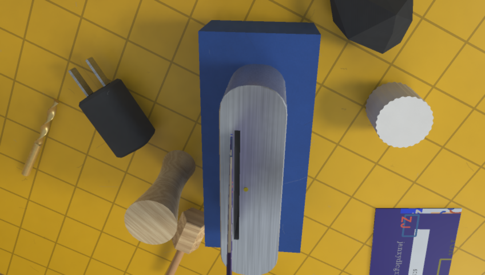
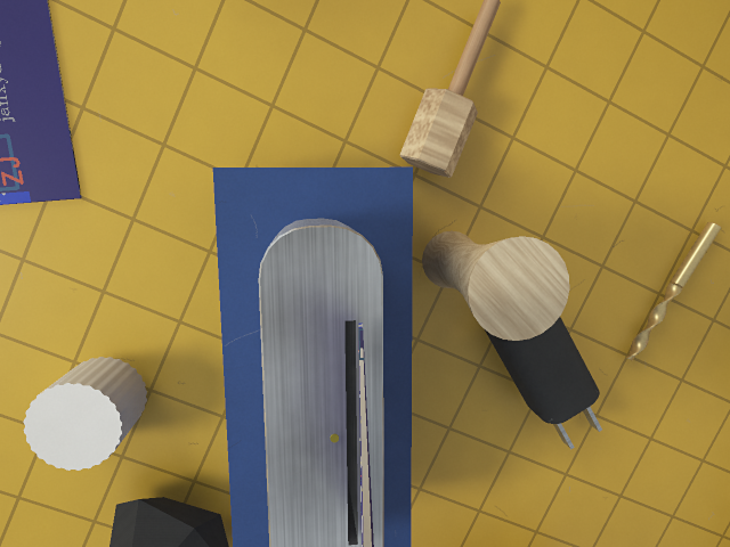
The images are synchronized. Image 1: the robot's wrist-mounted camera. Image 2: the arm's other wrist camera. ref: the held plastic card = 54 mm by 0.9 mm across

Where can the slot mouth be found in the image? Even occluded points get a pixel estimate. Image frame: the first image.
(236, 188)
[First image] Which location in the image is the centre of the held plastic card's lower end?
(231, 191)
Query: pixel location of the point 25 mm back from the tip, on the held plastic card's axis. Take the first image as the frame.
(230, 224)
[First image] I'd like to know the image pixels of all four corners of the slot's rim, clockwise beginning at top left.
(234, 130), (240, 130), (238, 239), (233, 239)
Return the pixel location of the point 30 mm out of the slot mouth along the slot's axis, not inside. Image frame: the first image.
(228, 231)
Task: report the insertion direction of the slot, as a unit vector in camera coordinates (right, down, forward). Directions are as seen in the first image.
[0.08, -0.41, 0.91]
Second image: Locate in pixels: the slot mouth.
(351, 436)
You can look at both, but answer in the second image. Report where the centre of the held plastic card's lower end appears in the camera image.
(362, 435)
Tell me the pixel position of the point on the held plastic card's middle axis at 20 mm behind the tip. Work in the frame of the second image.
(363, 488)
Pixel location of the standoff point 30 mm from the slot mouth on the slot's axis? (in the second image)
(367, 516)
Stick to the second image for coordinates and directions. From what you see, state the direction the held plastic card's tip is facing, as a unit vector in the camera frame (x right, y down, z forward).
[-0.02, -0.19, 0.98]
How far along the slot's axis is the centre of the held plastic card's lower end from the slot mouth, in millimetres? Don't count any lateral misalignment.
1 mm
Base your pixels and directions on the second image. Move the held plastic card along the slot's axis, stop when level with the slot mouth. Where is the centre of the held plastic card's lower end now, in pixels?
(361, 432)
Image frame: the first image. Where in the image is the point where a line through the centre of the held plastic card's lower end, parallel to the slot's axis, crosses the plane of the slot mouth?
(231, 189)
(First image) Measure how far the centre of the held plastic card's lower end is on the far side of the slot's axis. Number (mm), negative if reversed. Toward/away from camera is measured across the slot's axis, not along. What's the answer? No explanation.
1
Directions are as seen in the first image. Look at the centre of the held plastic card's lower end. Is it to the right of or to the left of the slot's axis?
Left
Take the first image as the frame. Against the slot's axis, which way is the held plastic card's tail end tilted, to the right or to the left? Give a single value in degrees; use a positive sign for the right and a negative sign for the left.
5
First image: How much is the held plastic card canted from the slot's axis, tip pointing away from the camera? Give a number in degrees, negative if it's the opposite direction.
3
